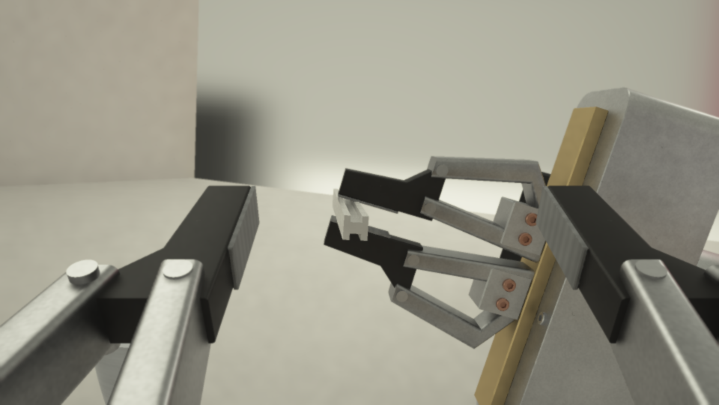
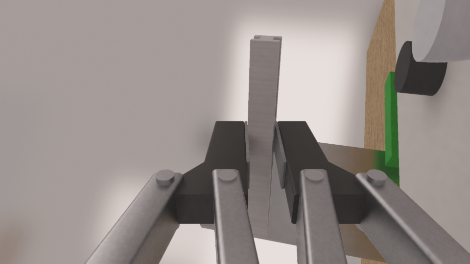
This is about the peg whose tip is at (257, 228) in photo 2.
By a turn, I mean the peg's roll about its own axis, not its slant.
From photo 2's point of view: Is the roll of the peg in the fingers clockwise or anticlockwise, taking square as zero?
clockwise
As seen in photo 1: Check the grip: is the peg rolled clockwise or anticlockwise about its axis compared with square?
anticlockwise
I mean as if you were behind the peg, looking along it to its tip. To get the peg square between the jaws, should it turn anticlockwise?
yes
